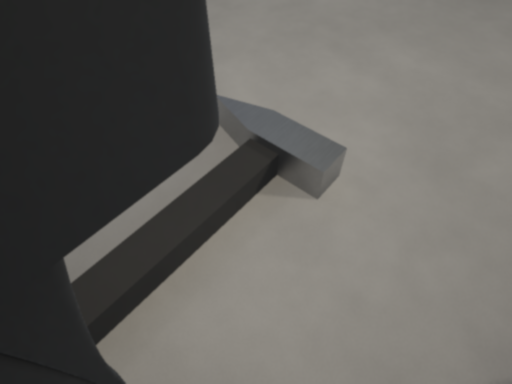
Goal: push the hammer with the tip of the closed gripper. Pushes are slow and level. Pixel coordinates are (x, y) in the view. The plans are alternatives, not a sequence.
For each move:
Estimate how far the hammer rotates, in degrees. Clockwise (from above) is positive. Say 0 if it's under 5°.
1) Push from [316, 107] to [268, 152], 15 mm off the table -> 0
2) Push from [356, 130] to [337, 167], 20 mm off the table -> 16
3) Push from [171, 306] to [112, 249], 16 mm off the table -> 15
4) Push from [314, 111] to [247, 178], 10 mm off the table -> 0
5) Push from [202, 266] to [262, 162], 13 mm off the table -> 16
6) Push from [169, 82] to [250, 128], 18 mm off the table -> 11
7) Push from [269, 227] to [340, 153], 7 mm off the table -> -39
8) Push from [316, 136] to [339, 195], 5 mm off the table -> 19
